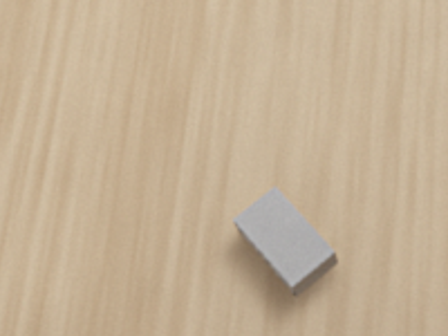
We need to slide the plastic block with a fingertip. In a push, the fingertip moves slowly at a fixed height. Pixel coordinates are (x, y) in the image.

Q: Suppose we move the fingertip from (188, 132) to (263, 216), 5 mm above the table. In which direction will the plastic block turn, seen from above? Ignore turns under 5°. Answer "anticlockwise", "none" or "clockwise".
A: none
